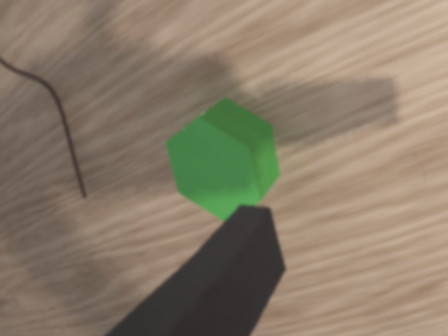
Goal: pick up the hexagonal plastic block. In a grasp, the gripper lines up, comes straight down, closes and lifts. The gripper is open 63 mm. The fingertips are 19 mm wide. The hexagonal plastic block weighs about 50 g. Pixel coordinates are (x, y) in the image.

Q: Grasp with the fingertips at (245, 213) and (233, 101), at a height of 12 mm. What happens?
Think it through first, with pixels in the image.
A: Way in: clear.
The fingers overlap it by 14 mm from their tips.
Width at the pads: 54 mm
Once gripped, the pads press on it about 10° from head-on.
Weight: about 50 g
Center of mass: (223, 159), 8 mm horizontally from the middle of where it's gripped
The pads can hold that.
Answer: It's held firmly, and lifts cleanly.
